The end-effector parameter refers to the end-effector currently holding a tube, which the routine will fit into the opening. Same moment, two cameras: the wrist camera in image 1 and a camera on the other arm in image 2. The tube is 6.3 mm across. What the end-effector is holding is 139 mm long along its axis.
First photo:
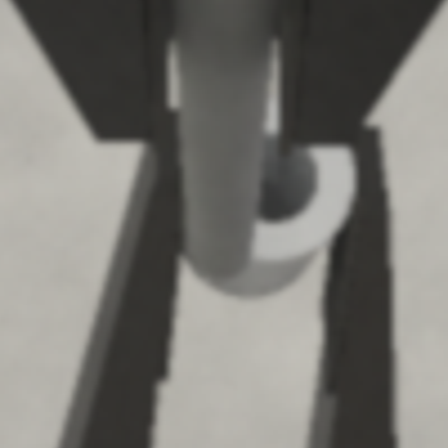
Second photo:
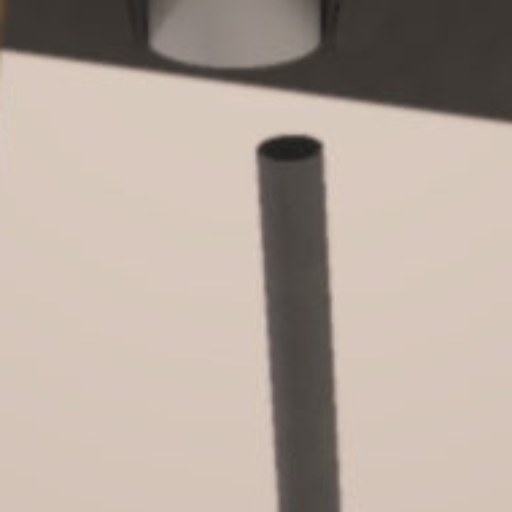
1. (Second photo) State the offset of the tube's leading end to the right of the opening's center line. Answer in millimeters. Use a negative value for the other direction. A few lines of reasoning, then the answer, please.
Leading end at (289, 147), opening at (234, 36)
Gap along the axis ≈ 7.8 mm
Pushed straight in, it lands at (290, 69)
Its miss has a component of 56.3 px to the right
Scale that way ≈ 10.58 px/mm
Offset = 56.3 / 10.58 = 5.3 mm
So: +5.3

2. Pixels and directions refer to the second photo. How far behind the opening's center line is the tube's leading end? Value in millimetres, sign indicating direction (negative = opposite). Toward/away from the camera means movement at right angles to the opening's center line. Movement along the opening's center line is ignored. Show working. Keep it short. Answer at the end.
Leading end at (289, 147), opening at (234, 36)
Gap along the axis ≈ 7.8 mm
Pushed straight in, it lands at (290, 69)
Its miss has a component of 32.7 px toward the viewer
Scale that way ≈ 3.75 px/mm
Offset = 32.7 / 3.75 = 8.7 mm
So: -8.7

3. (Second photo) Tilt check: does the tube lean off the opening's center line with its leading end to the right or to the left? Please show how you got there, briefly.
Leading end at (289, 147)
30 mm back along its center line: (305, 429)
If it were straight, that would be at (286, 429)
The difference has a component of 18.4 px to the right
At about 10.16 px/mm, that's 18.4 / 10.16 = 1.8 mm
Its rear end leans asin(1.8 / 30) = 3° that way, so its leading end points to the left
So: Left
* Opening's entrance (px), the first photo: (272, 177)
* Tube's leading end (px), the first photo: (220, 248)
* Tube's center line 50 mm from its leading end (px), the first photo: (222, 163)
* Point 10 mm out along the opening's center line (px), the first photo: (280, 160)
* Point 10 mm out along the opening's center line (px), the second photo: (234, 131)
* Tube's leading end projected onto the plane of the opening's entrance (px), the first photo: (215, 259)
